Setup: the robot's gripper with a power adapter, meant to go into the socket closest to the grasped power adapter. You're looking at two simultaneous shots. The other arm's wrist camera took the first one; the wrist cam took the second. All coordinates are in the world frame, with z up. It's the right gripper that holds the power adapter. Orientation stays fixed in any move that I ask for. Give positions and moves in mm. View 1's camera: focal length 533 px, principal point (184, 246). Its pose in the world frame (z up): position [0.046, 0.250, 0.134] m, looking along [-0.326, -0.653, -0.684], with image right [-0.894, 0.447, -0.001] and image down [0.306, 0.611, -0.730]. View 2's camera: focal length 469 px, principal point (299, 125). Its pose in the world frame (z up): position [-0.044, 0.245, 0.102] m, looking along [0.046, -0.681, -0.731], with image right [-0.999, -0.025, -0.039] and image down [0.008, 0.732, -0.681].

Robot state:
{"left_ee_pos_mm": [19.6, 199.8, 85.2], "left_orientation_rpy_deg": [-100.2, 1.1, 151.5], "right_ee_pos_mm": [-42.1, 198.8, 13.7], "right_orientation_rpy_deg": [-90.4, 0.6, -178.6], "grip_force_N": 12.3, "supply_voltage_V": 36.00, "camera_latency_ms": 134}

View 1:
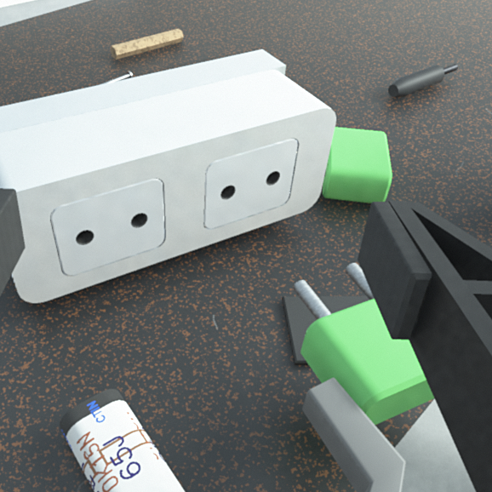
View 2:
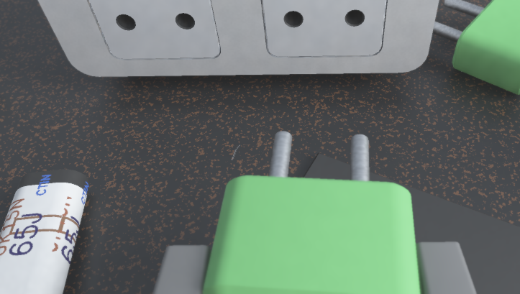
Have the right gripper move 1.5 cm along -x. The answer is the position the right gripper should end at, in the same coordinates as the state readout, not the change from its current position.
[-57.1, 198.8, 13.7]

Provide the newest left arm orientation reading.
[-100.2, 1.1, 151.5]

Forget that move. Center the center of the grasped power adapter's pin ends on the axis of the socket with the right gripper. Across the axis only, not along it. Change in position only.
[-1.1, 0.0, 3.9]
